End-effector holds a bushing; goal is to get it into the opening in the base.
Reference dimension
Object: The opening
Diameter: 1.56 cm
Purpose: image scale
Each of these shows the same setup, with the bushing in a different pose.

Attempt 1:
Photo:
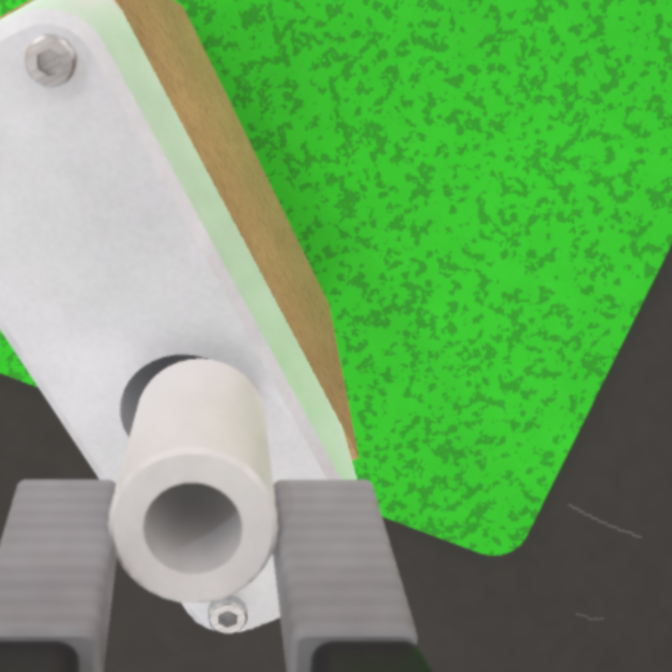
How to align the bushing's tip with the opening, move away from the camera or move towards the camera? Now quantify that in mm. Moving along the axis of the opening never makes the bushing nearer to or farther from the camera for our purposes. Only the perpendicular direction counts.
away, 1 mm

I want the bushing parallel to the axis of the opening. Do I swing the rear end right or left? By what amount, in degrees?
right, 2 deg

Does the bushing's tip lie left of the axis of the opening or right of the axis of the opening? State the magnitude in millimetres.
right, 2 mm
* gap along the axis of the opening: 4 mm

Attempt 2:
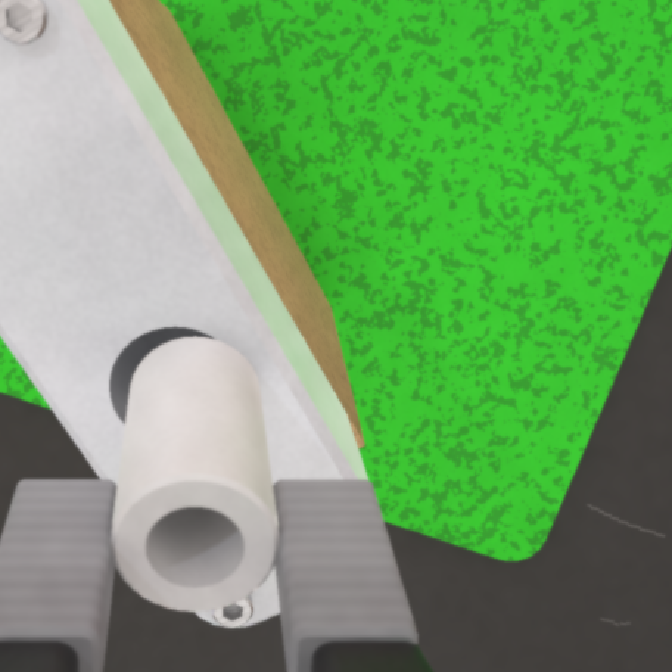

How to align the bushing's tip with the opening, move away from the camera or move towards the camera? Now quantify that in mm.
towards, 1 mm

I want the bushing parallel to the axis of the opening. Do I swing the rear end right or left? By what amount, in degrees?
0 deg

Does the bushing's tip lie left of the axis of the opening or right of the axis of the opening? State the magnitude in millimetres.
right, 2 mm
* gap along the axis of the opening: 0 mm

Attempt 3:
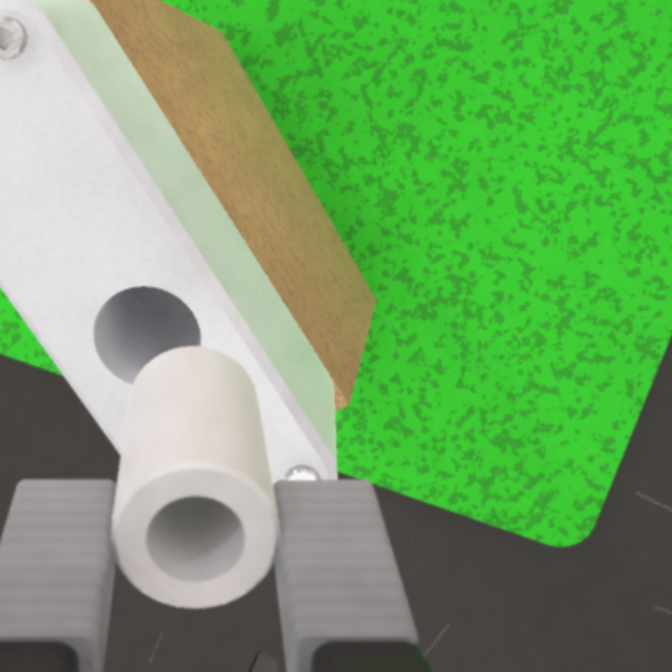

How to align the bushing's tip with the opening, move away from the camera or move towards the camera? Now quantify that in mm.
away, 4 mm

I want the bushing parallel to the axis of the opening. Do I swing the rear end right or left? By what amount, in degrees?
left, 7 deg

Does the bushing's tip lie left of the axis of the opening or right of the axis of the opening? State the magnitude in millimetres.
right, 9 mm
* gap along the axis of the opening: 23 mm

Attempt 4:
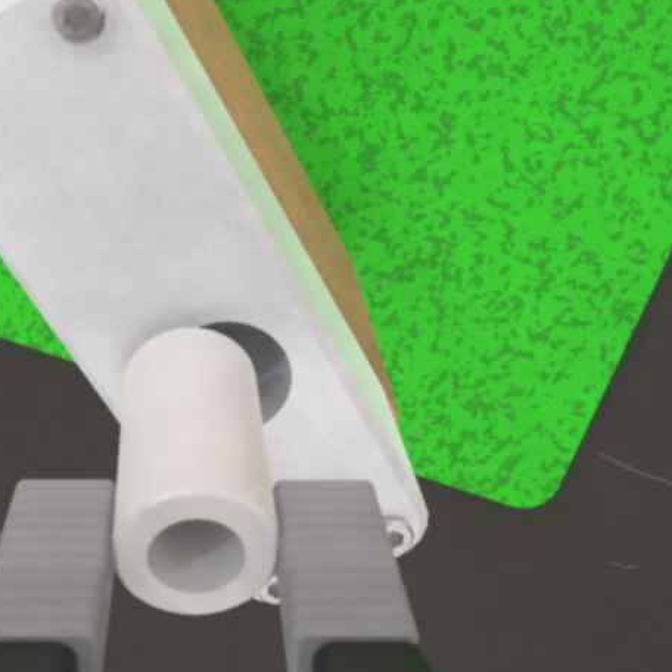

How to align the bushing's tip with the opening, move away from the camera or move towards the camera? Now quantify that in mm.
away, 1 mm

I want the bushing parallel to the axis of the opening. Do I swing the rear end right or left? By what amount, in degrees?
left, 1 deg

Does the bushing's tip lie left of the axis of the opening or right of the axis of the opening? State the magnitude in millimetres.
left, 4 mm
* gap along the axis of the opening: 2 mm

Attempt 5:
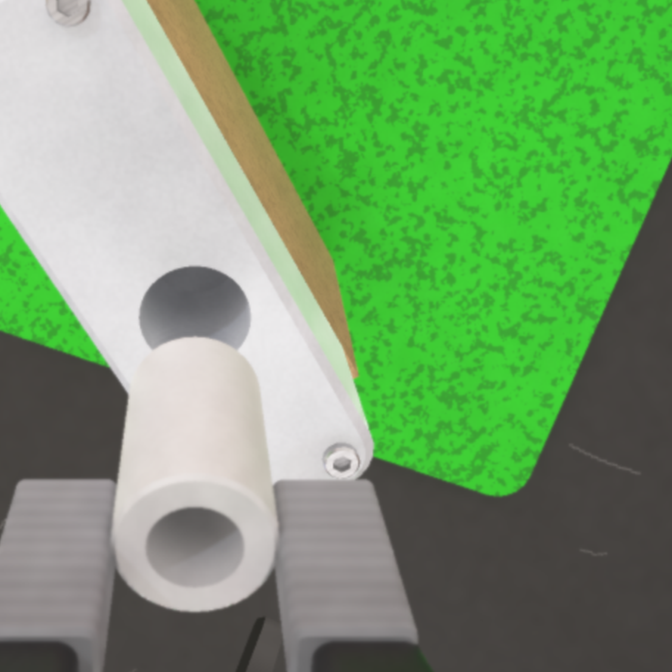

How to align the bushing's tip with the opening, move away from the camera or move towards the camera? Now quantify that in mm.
0 mm

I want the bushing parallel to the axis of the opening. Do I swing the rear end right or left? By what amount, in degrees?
0 deg

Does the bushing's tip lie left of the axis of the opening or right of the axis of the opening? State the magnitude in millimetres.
0 mm
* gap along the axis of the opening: 22 mm
